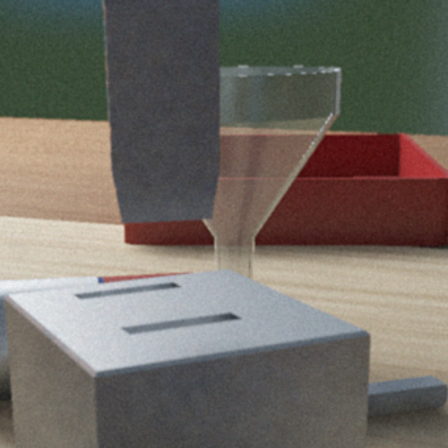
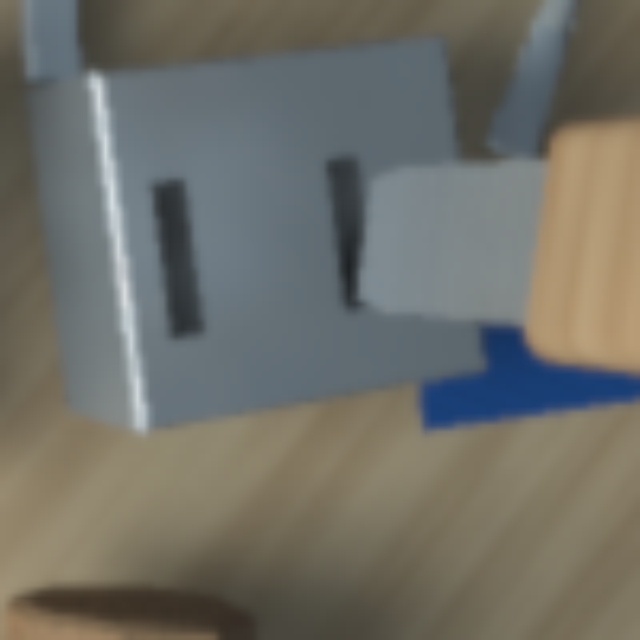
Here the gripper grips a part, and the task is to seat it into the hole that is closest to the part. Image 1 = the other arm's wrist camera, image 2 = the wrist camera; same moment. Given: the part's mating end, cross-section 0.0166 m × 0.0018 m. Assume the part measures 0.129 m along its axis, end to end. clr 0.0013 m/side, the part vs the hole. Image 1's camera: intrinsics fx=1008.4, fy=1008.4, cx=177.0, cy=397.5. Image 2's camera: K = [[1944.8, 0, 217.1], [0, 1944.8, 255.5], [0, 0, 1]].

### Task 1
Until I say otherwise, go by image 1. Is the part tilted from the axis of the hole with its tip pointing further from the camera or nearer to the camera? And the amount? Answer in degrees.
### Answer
1° further

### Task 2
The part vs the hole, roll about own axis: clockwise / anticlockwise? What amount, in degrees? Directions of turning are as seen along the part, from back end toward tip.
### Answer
16° clockwise

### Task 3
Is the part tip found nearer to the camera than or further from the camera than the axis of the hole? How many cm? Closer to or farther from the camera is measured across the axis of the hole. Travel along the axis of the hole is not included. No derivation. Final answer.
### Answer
0.44 cm further
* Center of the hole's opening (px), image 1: (181, 323)
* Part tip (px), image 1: (166, 220)
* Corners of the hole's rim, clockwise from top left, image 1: (119, 327), (230, 312), (243, 318), (129, 334)
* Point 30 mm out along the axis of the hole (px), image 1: (178, 125)
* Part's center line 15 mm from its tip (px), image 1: (164, 121)
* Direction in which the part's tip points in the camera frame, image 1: [0.02, 0.93, 0.36]
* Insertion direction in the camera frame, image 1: [0.02, 0.94, 0.34]
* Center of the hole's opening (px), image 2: (351, 233)
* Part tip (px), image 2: (367, 239)
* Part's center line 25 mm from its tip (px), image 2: (468, 241)
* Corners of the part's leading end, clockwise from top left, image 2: (372, 180), (379, 181), (362, 298), (356, 297)
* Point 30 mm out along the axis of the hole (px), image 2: (460, 232)
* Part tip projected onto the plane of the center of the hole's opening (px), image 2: (317, 239)
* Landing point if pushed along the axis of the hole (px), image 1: (168, 315)
